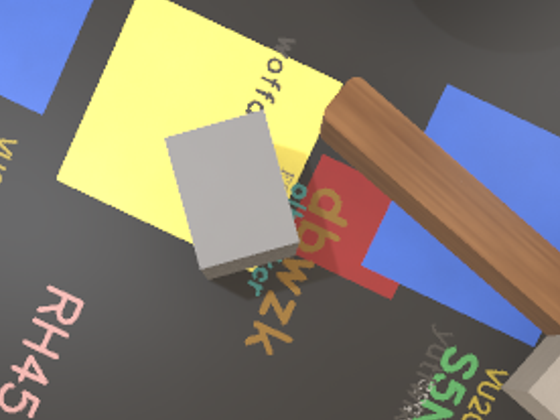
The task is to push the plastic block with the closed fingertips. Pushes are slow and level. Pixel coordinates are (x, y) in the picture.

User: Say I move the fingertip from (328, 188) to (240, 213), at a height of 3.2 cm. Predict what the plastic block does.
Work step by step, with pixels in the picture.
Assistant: In the picture, it goes mostly left.
The center of mass is at (233, 200). Projected to the push's height, it's at (232, 193).
The push's line passes below the center of mass.
Pushing left, below the center of mass, turns it clockwise.
Answer: It slides, and turns clockwise by about 30° (seen from above).
